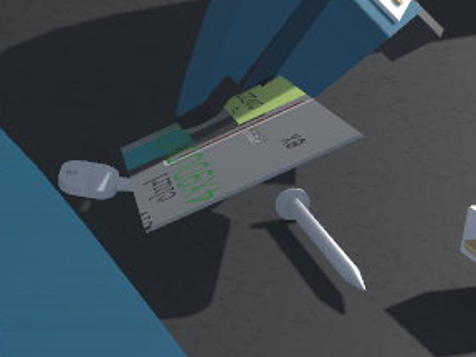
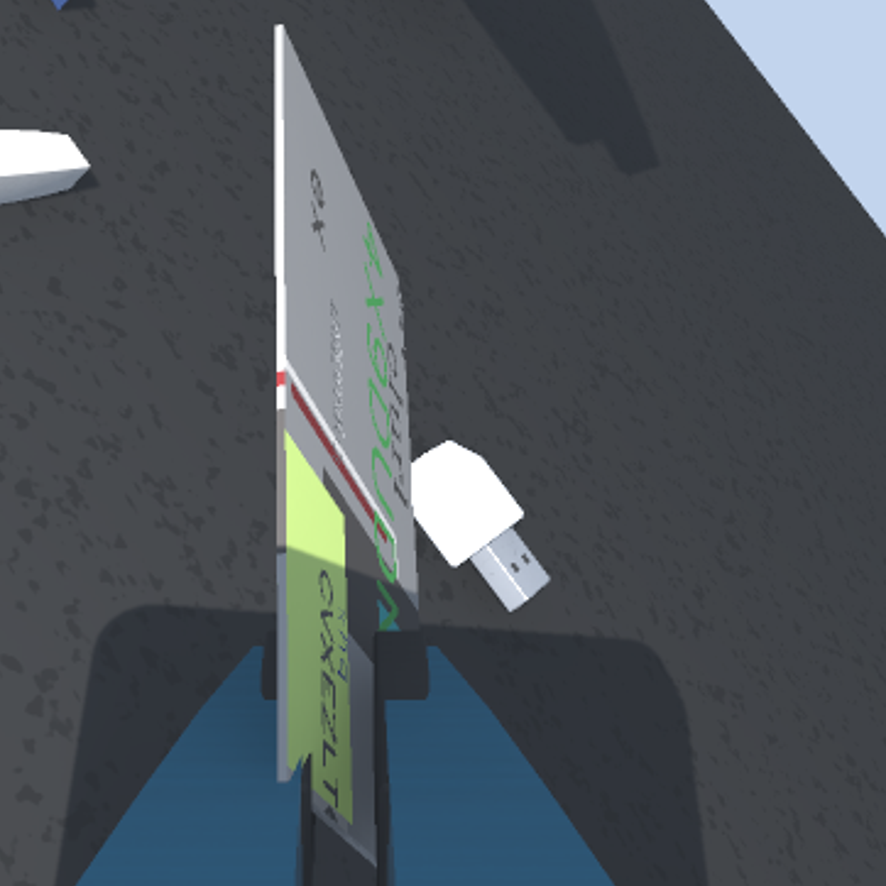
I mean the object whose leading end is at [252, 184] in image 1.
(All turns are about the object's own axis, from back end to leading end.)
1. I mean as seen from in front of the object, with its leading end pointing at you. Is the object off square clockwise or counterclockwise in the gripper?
clockwise
